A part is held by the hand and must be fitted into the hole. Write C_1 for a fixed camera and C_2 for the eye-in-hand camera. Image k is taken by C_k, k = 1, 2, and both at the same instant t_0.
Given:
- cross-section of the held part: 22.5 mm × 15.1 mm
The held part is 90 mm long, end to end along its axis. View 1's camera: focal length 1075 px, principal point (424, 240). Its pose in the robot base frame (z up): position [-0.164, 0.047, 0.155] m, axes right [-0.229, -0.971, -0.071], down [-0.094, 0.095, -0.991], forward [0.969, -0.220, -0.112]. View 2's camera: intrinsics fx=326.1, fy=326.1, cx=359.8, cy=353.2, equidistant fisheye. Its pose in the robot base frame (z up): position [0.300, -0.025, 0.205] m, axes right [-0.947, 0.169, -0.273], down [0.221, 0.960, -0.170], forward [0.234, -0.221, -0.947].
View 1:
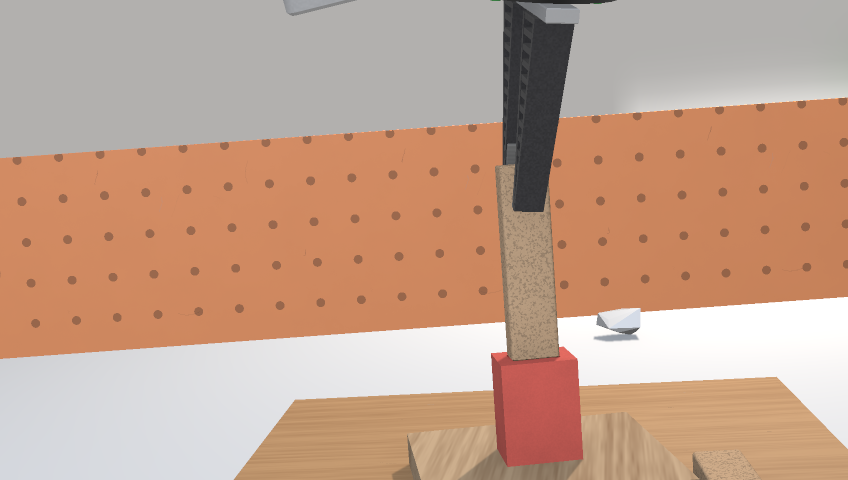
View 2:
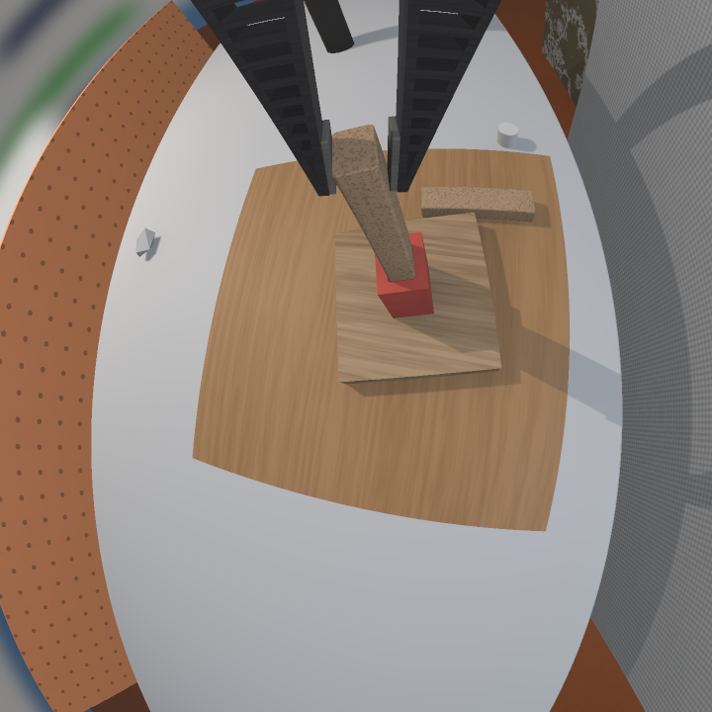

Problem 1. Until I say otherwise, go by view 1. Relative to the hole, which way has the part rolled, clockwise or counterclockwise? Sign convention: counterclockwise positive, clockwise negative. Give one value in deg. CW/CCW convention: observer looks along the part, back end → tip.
0

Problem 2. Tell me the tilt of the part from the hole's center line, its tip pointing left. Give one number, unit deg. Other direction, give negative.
0

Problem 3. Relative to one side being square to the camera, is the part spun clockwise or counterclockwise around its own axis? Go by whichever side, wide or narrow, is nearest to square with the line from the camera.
Counterclockwise
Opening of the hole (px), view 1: (533, 356)
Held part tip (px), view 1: (533, 355)
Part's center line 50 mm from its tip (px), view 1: (526, 250)
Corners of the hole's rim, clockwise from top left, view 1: (505, 354), (553, 350), (561, 357), (511, 362)
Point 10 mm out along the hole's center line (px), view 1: (531, 335)
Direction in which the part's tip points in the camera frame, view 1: [0.07, 0.99, 0.11]
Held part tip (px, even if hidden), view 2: (400, 262)
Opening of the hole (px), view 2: (400, 262)
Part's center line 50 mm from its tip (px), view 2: (380, 212)
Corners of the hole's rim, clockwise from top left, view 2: (384, 246), (412, 242), (416, 279), (387, 283)
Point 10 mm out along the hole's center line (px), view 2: (397, 254)
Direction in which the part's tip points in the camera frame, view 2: [0.27, 0.17, 0.95]
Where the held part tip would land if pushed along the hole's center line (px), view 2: (400, 262)
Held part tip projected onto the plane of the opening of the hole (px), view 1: (533, 356)
